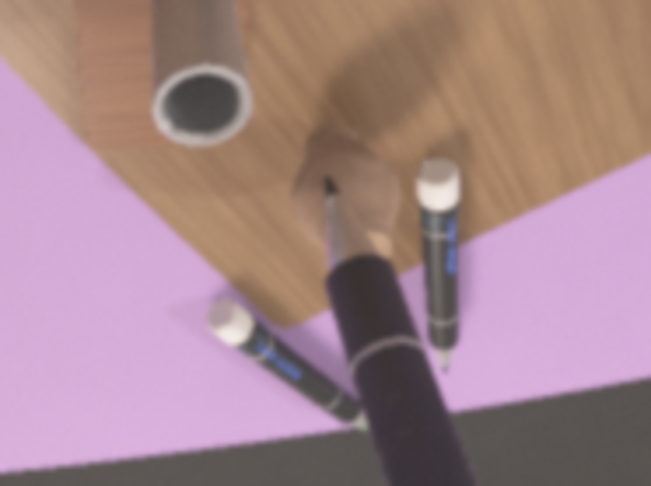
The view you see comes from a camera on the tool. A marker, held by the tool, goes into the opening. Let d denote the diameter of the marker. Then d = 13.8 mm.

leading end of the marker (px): (327, 178)
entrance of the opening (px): (202, 108)
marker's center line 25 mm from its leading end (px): (355, 264)
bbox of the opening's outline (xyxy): [164, 76, 241, 137]
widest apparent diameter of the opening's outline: 77 px
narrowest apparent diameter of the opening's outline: 61 px
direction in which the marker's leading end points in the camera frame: [-0.37, -0.72, 0.60]
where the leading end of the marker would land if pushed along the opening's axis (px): (312, 122)
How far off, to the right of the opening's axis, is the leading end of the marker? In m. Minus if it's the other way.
0.023
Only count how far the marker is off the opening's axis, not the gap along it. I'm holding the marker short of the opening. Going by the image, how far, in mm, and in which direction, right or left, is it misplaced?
23 mm, right
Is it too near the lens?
No
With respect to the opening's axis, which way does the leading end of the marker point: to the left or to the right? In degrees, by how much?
1 degree left
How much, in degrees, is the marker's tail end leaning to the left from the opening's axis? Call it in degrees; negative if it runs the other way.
-1
